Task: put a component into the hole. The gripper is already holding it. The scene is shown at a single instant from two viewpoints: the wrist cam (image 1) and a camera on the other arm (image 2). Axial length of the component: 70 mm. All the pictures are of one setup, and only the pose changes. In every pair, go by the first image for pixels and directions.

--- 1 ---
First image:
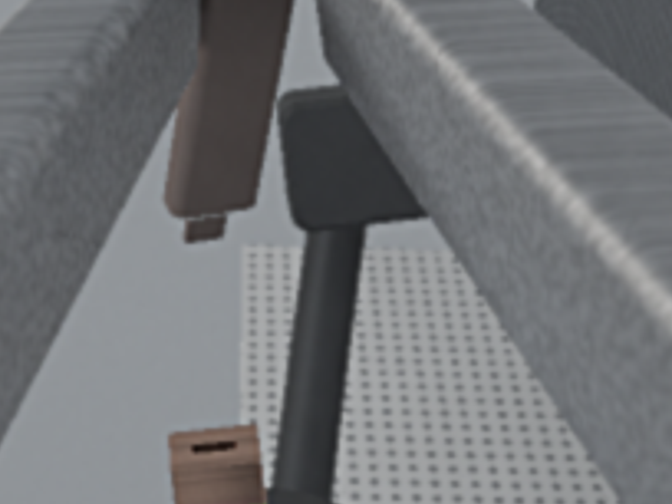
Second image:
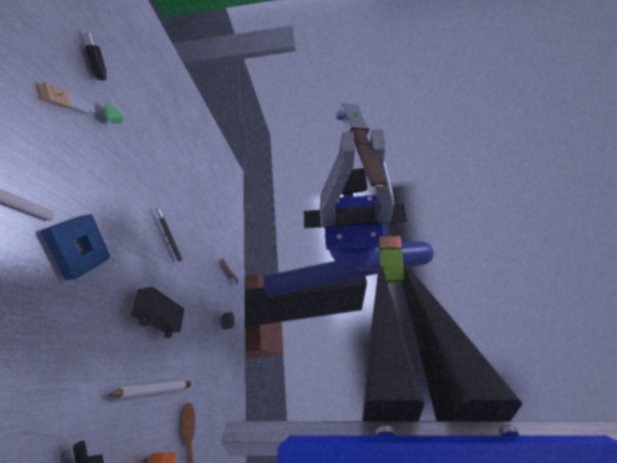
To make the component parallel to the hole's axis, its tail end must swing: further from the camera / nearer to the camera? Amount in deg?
Further, 9 degrees
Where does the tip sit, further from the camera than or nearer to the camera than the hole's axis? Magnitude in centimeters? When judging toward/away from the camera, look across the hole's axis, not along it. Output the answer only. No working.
Nearer, 0.10 cm
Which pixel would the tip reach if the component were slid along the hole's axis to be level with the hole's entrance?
(225, 451)
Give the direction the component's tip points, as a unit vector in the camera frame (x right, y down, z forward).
[-0.13, 0.84, 0.52]

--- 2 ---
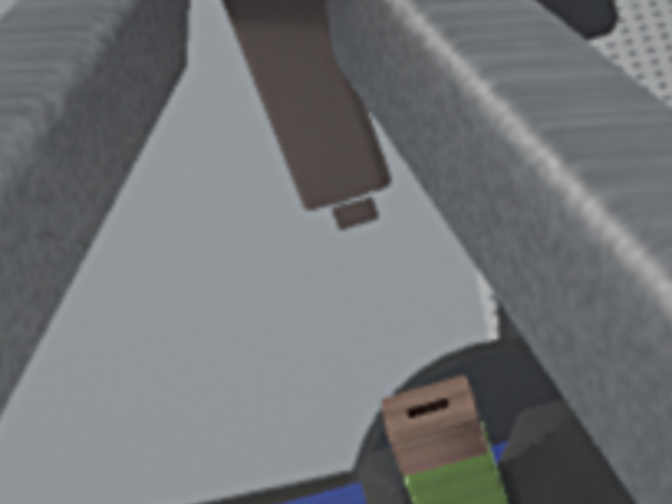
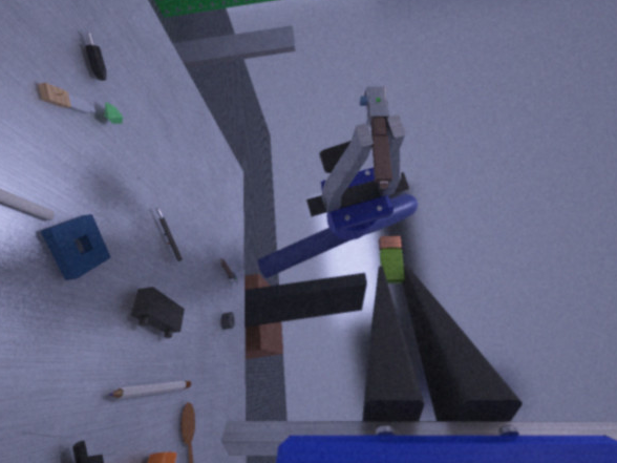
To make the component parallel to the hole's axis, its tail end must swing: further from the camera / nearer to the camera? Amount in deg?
0 degrees
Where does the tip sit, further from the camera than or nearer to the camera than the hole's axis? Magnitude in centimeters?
Further, 0.02 cm
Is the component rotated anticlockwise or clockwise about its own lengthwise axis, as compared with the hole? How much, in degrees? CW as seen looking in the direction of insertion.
0 degrees
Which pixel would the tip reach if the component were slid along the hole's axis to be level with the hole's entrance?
(426, 407)
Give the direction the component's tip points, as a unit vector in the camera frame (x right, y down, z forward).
[0.32, 0.79, 0.52]

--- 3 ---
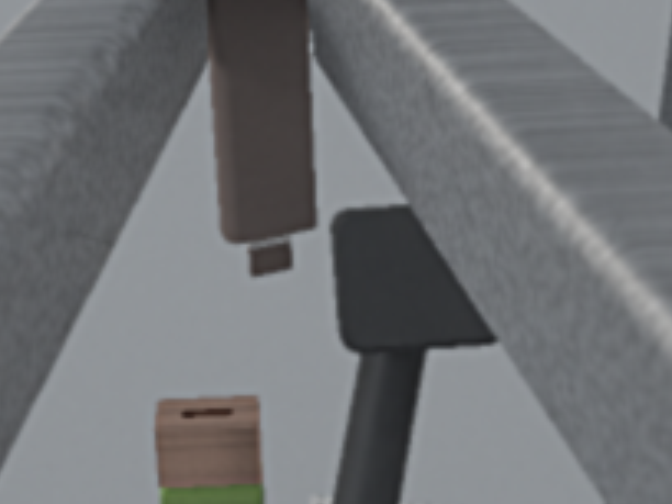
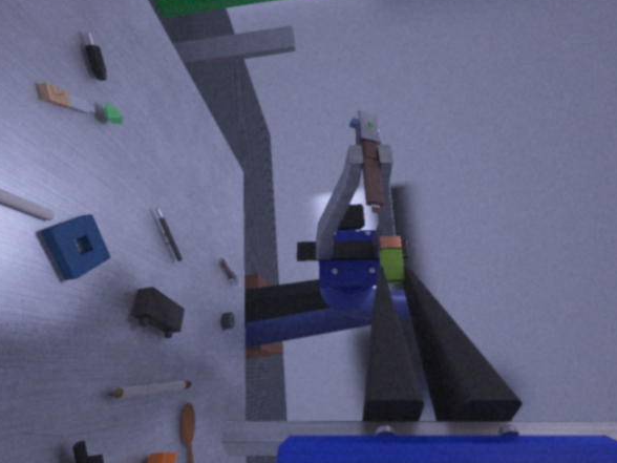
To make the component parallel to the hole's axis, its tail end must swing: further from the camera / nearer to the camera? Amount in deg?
Further, 8 degrees
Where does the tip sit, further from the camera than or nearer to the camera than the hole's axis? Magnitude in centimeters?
Further, 0.72 cm
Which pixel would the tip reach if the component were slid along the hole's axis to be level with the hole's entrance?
(276, 376)
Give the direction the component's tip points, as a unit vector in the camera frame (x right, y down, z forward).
[0.06, 0.93, 0.36]

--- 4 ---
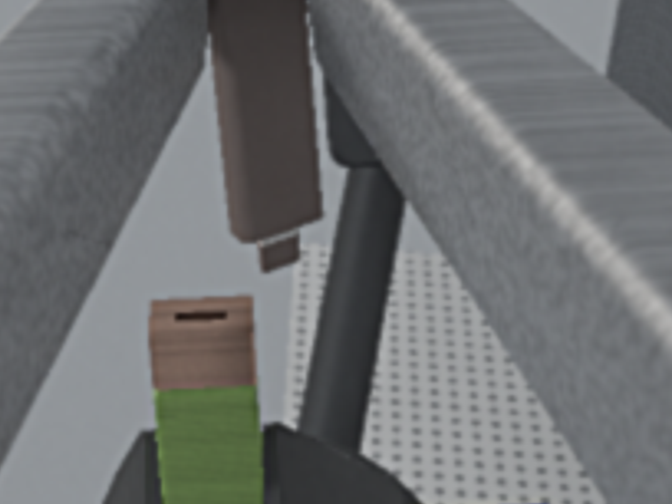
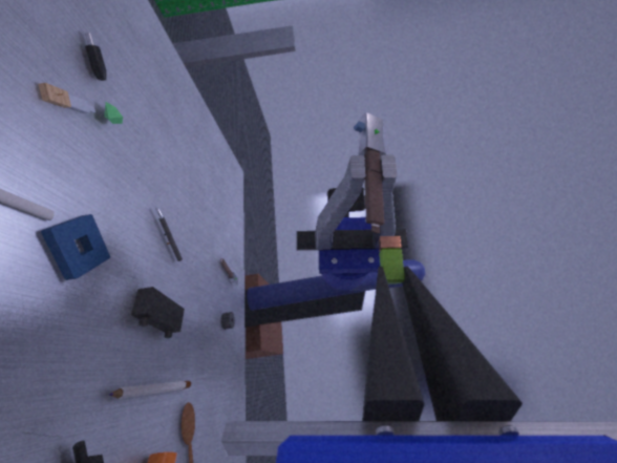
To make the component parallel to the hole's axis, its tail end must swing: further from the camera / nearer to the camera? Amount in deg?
0 degrees
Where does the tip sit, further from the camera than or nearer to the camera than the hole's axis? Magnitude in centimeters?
Further, 0.72 cm
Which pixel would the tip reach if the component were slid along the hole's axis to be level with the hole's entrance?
(281, 272)
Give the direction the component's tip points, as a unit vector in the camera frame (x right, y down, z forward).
[0.10, 0.91, 0.39]
